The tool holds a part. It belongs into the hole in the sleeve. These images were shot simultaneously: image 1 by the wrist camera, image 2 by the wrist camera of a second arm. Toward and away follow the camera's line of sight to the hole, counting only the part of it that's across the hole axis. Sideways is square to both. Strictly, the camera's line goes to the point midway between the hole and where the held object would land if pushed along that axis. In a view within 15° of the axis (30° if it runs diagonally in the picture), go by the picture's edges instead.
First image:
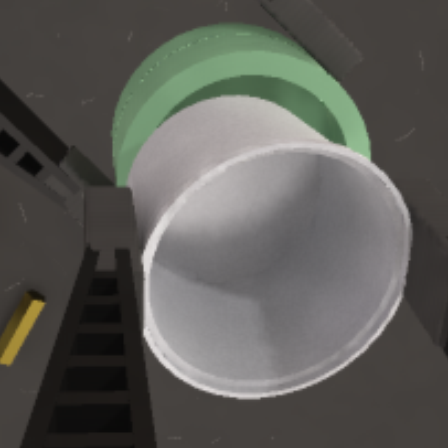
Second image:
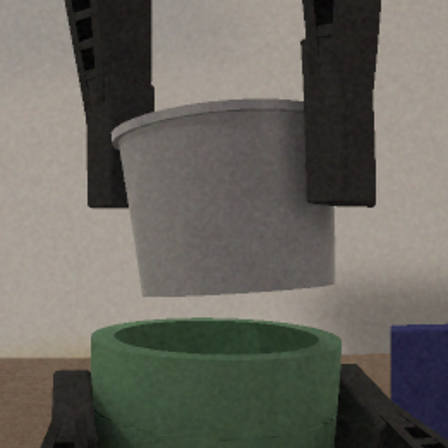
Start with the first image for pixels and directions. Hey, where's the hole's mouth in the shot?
[247, 177]

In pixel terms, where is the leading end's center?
[226, 194]

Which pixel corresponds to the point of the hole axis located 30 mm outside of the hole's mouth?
[275, 239]

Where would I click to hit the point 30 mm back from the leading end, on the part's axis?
[269, 261]

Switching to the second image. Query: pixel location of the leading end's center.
[238, 288]

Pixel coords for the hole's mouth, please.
[216, 335]

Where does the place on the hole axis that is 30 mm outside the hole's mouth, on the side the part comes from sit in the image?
[217, 206]

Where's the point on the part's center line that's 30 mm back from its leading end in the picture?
[227, 156]

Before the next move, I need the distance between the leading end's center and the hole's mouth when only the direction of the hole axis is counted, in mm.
11.4 mm

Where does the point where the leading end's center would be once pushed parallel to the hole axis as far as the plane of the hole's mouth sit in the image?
[237, 338]

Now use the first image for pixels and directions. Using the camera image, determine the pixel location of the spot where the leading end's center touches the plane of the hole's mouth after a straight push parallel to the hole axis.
[218, 173]

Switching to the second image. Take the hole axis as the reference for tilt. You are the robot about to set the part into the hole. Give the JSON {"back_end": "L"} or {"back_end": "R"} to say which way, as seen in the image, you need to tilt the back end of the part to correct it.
{"back_end": "R"}

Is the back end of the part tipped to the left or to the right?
left

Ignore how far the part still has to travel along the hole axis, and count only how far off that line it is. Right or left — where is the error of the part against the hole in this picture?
Right

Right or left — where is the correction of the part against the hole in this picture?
Left

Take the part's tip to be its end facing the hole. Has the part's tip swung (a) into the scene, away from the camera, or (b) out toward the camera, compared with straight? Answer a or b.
b

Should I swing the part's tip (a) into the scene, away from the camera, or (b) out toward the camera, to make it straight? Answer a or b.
a

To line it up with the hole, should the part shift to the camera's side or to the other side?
the other side
